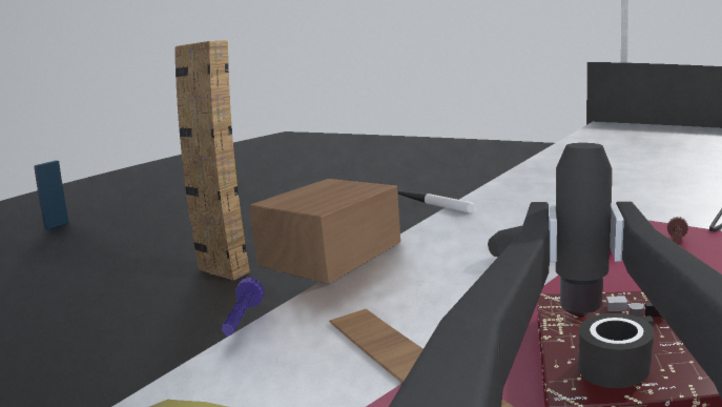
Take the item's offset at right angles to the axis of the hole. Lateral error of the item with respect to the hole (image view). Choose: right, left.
Left

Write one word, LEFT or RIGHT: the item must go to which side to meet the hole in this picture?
RIGHT

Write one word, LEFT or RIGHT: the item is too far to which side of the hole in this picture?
LEFT
